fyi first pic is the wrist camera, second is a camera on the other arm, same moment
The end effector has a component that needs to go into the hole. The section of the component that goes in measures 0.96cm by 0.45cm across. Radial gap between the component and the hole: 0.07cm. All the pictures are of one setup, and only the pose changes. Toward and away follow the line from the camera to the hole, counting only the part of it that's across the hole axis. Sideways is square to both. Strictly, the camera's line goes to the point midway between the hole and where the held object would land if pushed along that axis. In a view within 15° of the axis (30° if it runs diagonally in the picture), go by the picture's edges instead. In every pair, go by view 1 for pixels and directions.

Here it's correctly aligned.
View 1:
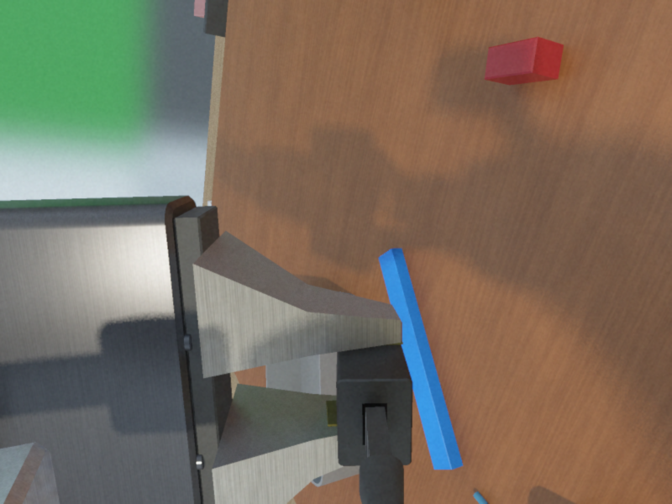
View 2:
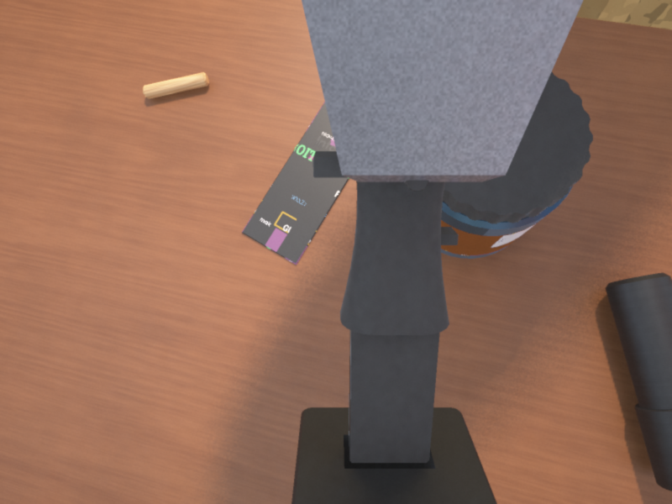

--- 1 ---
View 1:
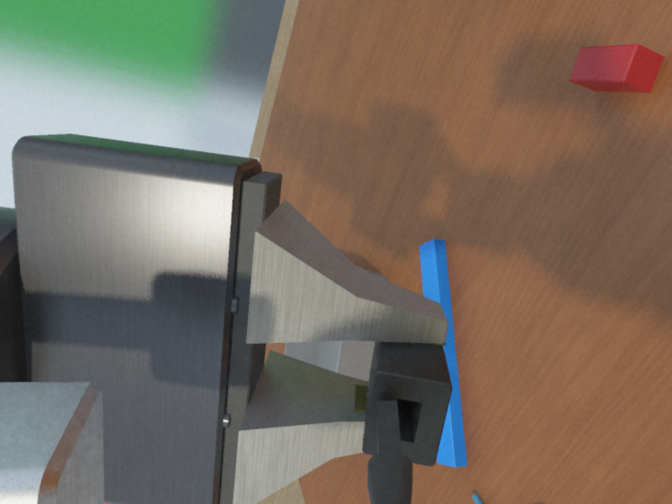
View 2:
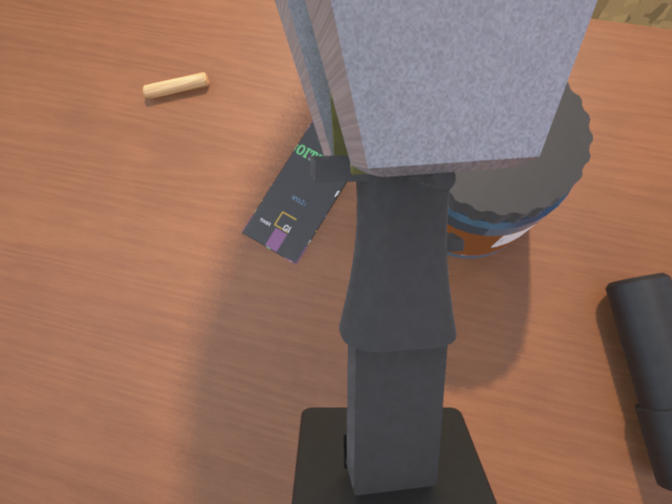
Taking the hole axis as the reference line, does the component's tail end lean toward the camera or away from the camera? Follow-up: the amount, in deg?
0 degrees
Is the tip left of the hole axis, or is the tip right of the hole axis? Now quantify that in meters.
0.0043 m left
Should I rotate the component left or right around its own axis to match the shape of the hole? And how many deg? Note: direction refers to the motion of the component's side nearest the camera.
9 degrees right
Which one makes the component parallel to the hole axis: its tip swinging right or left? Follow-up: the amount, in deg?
3 degrees right
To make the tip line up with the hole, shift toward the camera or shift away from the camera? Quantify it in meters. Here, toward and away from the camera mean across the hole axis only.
0.0008 m away
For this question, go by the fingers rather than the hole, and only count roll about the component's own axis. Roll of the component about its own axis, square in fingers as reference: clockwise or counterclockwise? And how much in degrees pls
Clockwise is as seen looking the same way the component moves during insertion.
0 degrees

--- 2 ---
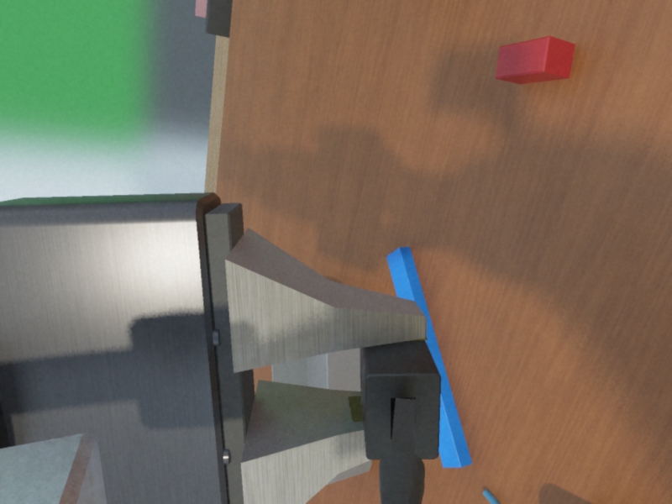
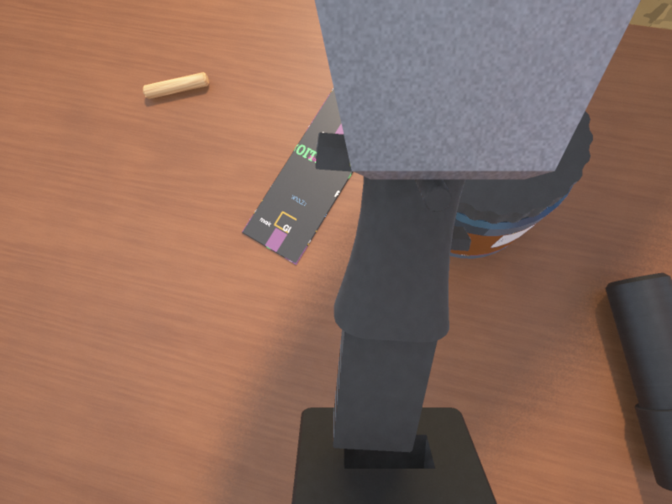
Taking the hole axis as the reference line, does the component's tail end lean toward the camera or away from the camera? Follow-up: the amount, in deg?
2 degrees away
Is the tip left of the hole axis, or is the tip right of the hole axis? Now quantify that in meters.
0.0007 m right
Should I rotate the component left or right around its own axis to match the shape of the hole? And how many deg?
0 degrees
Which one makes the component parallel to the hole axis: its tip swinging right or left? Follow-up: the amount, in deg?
10 degrees left
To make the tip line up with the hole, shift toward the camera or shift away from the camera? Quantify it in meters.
0.0020 m away
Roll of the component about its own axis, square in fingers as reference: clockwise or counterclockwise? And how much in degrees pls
0 degrees

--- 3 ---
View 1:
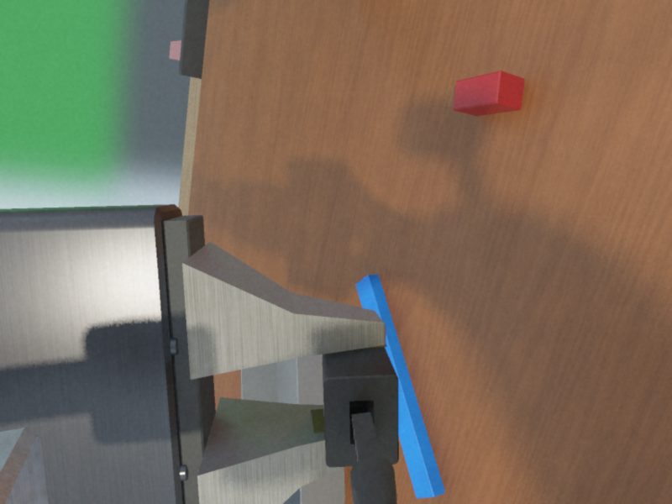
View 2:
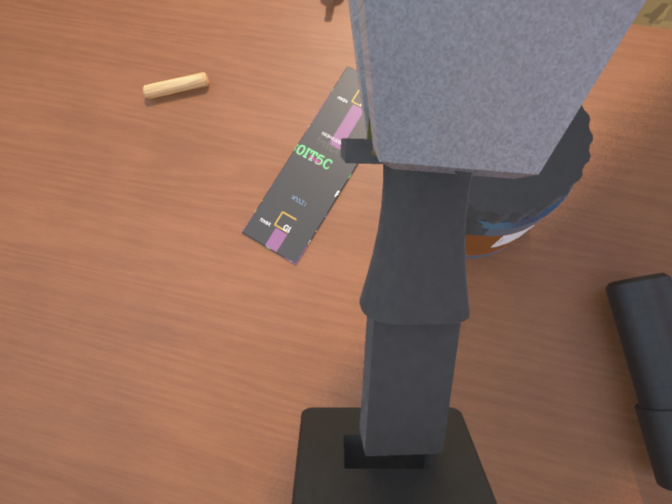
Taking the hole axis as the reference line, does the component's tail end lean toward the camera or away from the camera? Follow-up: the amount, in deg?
2 degrees away
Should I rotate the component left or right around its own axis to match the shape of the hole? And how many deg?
5 degrees right
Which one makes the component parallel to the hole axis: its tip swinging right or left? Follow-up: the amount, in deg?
0 degrees
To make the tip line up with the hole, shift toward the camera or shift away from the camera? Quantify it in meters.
0.0015 m toward
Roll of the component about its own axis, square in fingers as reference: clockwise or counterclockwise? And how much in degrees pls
5 degrees counterclockwise

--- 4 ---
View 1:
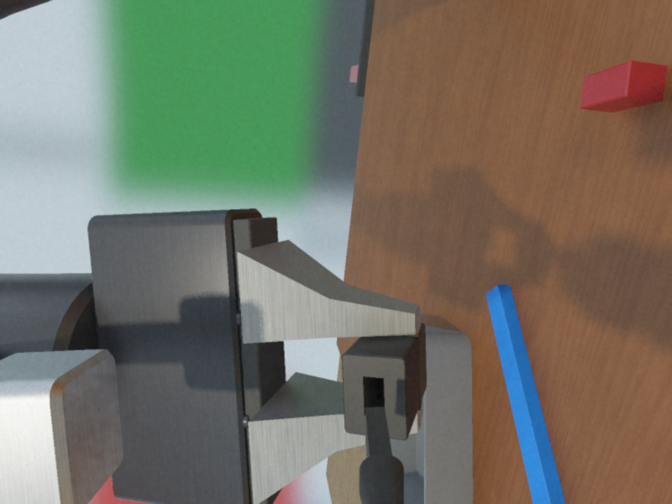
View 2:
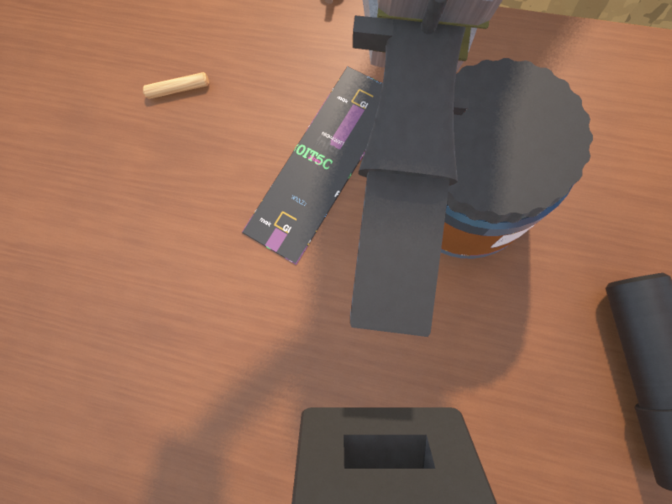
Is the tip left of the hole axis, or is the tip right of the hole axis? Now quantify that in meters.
0.0035 m right
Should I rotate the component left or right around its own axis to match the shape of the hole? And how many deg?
2 degrees left
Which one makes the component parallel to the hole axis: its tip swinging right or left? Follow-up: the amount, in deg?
19 degrees right
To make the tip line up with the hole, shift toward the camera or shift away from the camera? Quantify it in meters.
0.0020 m away

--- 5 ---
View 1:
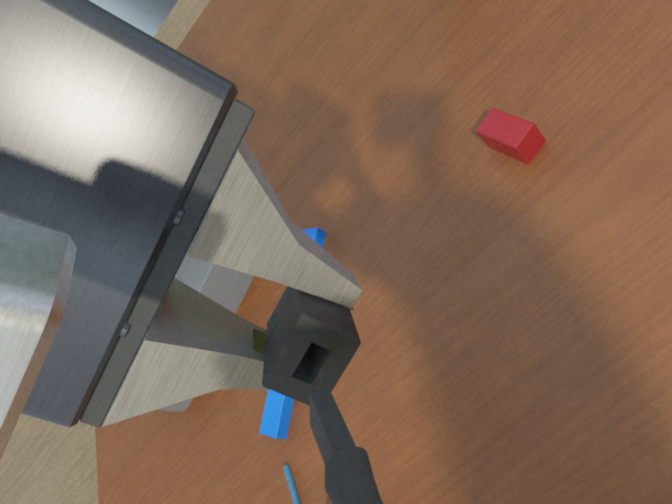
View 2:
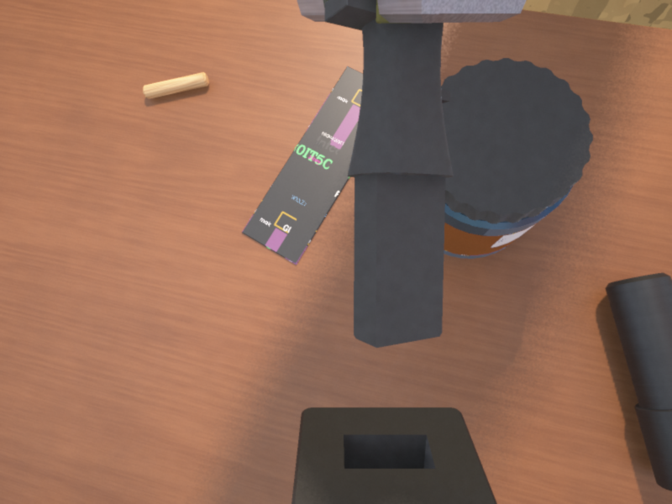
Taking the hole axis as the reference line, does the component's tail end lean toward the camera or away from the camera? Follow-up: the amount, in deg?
8 degrees away
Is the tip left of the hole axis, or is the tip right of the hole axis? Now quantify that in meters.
0.0006 m right
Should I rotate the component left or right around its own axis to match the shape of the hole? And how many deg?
30 degrees right
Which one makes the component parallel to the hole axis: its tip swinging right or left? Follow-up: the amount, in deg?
11 degrees right
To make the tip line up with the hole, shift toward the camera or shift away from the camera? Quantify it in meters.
0.0014 m toward
